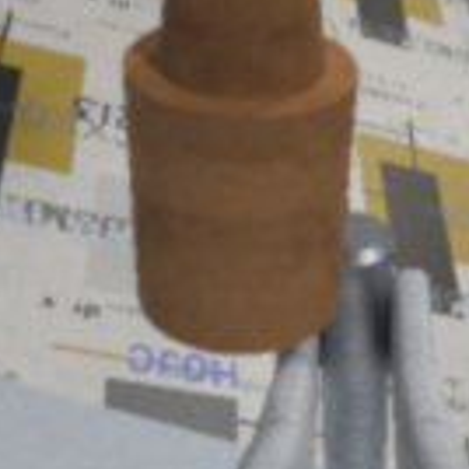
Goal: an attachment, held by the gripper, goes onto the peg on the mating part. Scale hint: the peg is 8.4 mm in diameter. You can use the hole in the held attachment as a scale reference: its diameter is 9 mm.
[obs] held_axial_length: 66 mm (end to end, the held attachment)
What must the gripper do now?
Swing the attachment's rear end 5 degrees left and 7 degrees to the near side, pivoting on its leading end. Shift the attachment 11.9 mm right and 10.2 mm to the far side. Then guide it straight on.
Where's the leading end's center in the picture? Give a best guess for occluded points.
(239, 293)
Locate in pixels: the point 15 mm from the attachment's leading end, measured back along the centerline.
(240, 155)
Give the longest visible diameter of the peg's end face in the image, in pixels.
60
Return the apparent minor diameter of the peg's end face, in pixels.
39
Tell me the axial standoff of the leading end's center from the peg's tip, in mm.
1.6
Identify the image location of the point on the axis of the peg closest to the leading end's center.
(355, 219)
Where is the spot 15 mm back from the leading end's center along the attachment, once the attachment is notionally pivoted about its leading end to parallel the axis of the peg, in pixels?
(225, 167)
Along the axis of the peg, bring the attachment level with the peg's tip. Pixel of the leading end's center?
(240, 305)
